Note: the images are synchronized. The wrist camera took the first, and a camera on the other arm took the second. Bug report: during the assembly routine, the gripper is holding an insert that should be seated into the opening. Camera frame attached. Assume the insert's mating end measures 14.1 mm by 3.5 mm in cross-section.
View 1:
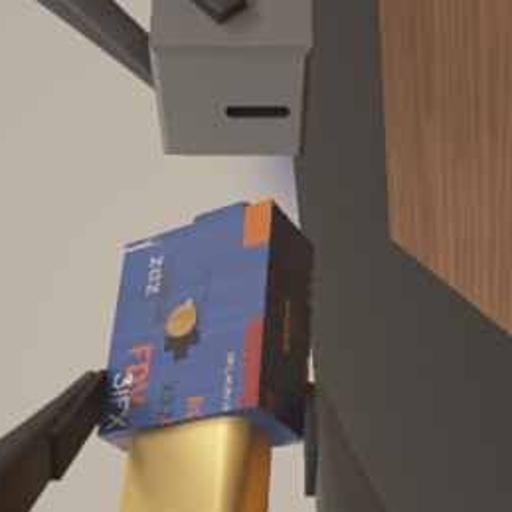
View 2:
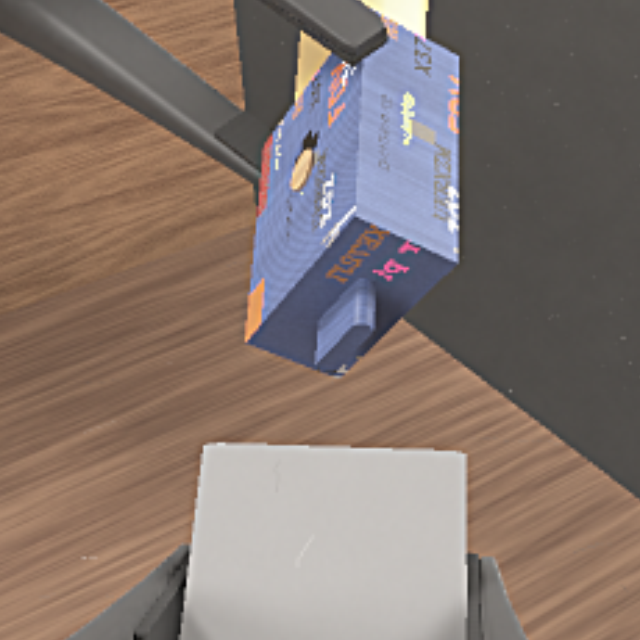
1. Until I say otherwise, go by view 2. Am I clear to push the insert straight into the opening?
No. Swing the insert's back end 4 deg away from the camera, pivoting on its tip. Turn it 31 deg clockwise, as seen from its back end. Shift the insert 1.4 mm right and 7.2 mm away from the camera. Then slide it straight in.
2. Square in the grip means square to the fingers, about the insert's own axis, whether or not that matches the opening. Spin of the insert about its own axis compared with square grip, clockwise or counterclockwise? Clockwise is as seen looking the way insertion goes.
counterclockwise
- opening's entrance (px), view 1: [257, 112]
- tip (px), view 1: [222, 212]
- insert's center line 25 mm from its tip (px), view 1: [212, 317]
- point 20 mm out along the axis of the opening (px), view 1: [257, 184]
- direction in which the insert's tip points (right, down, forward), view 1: [0.06, -0.90, 0.43]
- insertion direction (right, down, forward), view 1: [-0.01, -0.90, 0.43]
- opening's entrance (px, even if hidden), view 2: [344, 533]
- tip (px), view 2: [344, 348]
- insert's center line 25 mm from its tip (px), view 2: [351, 220]
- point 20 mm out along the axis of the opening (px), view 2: [349, 422]
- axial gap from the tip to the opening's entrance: 28.2 mm
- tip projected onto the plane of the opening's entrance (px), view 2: [335, 505]
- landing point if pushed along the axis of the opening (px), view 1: [224, 108]
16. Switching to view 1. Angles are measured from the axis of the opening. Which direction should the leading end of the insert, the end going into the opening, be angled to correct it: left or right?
left
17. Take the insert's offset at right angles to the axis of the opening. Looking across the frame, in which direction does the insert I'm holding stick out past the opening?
To the left.
